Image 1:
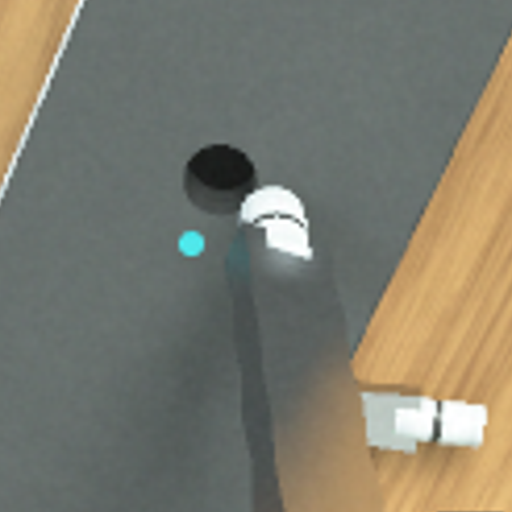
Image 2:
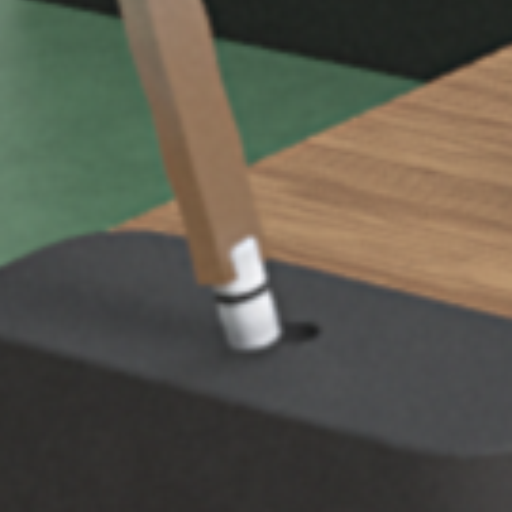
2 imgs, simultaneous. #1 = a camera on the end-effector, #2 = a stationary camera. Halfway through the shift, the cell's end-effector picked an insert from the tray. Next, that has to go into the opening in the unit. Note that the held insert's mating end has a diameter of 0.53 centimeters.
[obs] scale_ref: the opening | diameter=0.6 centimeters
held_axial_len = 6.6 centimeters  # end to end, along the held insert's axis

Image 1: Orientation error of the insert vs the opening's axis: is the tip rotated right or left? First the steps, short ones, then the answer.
Tip at (271, 216)
30 mm back along its center line: (298, 387)
If it were straight, that would be at (264, 337)
The difference has a component of 38.8 px right
At about 14.34 px/mm, that's 38.8 / 14.34 = 2.7 mm
Its tail end leans asin(2.7 / 30) = 5° that way, so its tip points left
=> Left
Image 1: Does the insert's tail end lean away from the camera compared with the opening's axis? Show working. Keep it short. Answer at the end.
Tip at (271, 216)
30 mm back along its center line: (298, 387)
If it were straight, that would be at (264, 337)
The difference has a component of 48.1 px away from the camera
At about 13.4 px/mm, that's 48.1 / 13.4 = 3.6 mm
Its tail end leans asin(3.6 / 30) = 7° that way, so its tip points toward the camera
=> Yes
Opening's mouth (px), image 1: (219, 180)
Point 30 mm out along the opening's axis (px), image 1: (205, 295)
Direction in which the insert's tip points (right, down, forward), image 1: [-0.06, -0.49, 0.87]
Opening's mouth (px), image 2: (292, 332)
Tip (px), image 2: (254, 337)
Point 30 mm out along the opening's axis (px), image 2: (262, 58)
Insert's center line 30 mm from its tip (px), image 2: (178, 69)
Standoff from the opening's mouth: 1.1 mm
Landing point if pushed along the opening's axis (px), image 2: (255, 347)
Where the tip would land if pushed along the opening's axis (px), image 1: (271, 212)
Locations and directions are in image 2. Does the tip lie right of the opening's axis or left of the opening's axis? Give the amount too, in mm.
Left, 4.0 mm
